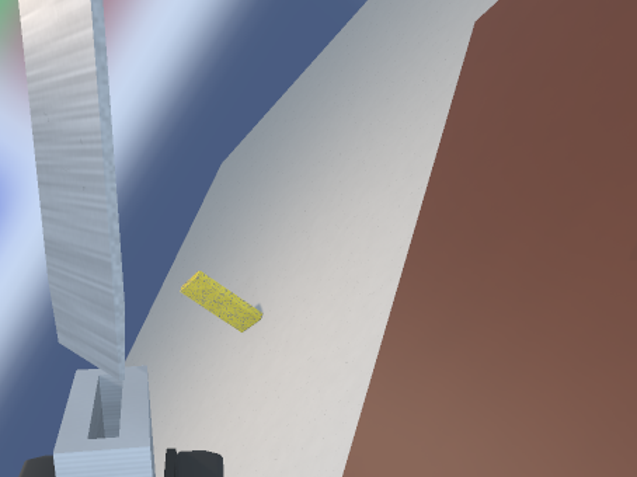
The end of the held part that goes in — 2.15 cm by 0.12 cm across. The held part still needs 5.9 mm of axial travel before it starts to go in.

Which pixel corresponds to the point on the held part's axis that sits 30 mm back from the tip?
(63, 78)
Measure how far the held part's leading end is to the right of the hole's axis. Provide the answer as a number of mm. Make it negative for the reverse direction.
-1.7
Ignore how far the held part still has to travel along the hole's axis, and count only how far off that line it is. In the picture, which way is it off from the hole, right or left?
left
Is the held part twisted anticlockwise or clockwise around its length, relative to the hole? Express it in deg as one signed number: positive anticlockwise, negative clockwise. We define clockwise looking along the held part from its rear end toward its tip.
24
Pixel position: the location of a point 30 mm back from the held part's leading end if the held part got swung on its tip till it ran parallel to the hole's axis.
(59, 78)
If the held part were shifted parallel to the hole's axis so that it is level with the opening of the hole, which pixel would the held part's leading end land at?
(93, 406)
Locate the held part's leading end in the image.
(88, 359)
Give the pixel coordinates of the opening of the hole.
(107, 402)
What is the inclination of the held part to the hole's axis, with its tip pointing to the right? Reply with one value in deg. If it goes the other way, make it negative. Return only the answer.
-1
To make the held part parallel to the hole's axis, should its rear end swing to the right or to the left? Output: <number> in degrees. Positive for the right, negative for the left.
-1
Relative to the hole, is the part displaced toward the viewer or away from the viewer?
Toward the viewer
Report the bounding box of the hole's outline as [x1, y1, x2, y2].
[87, 373, 123, 439]
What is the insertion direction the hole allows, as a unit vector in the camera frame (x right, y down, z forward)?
[0.03, 0.94, 0.34]
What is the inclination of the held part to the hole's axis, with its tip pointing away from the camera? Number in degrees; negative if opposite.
0
